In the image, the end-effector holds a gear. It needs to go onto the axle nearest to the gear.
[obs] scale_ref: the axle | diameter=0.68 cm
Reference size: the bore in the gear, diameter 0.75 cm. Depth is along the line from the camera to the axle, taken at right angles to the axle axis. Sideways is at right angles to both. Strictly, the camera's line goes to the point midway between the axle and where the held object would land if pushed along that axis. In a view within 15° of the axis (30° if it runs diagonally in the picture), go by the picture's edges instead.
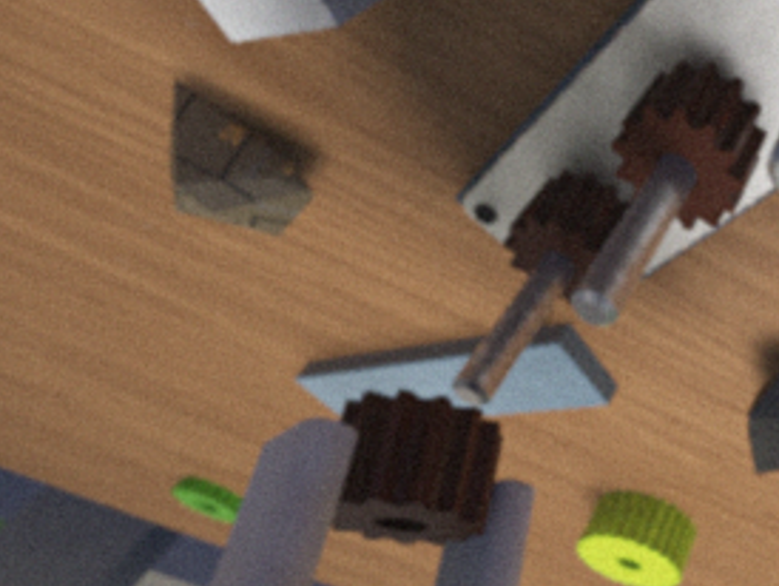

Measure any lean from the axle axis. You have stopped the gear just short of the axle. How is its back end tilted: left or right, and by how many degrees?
Right, 17.8°
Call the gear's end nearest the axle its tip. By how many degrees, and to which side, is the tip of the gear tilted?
17.8° to the left
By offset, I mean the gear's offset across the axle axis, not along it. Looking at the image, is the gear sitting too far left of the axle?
Yes
